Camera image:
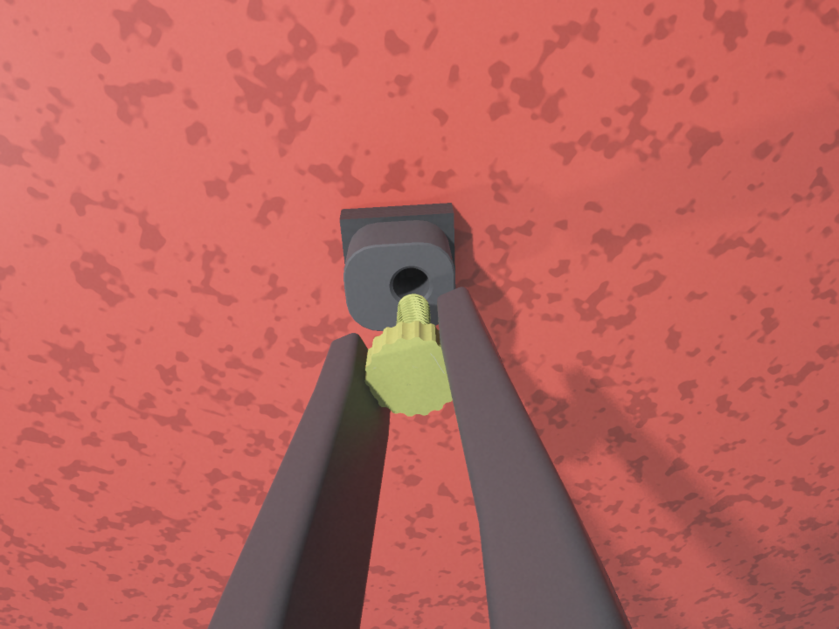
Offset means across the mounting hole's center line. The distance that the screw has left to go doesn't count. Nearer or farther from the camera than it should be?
farther
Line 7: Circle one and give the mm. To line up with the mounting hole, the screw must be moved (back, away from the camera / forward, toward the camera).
Forward, toward the camera, 4 mm
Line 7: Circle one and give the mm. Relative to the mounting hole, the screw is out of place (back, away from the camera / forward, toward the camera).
Back, away from the camera, 4 mm
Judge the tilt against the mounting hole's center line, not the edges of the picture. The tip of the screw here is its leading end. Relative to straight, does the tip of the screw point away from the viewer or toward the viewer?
toward
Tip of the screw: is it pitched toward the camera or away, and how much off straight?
Toward, 1.6°
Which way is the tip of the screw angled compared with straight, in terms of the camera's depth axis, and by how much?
Toward the camera, 1.6°
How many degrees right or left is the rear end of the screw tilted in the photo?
1.7° left.
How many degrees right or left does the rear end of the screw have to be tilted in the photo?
1.7° right.
